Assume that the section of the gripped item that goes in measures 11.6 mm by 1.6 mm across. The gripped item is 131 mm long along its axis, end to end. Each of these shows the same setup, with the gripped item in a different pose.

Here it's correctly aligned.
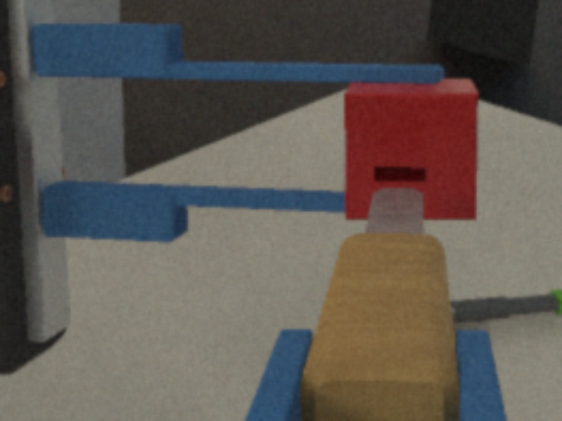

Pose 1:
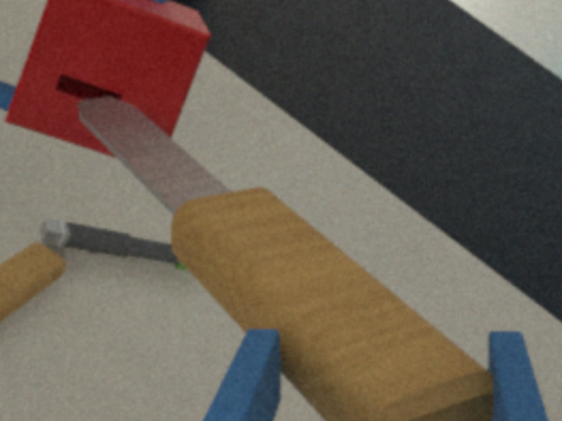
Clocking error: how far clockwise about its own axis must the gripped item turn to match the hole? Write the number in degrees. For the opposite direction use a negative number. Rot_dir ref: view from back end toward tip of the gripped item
+22
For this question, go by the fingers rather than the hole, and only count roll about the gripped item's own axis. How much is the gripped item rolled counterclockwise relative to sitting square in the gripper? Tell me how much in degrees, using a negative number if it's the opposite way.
-5
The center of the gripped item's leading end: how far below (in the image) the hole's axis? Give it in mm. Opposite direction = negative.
+1.1
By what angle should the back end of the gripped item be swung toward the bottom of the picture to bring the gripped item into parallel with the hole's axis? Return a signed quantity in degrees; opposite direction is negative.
-7
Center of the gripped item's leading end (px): (94, 100)

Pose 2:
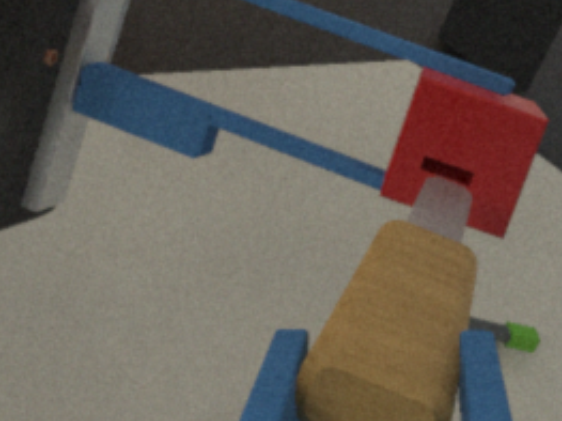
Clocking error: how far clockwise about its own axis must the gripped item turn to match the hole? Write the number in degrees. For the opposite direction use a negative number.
-2
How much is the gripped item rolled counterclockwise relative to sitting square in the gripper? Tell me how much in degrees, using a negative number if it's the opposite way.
-21
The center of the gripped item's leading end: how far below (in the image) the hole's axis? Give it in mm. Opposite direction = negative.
-0.7
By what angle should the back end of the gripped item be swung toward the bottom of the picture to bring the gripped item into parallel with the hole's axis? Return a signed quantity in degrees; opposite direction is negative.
-1
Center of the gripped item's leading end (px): (451, 183)
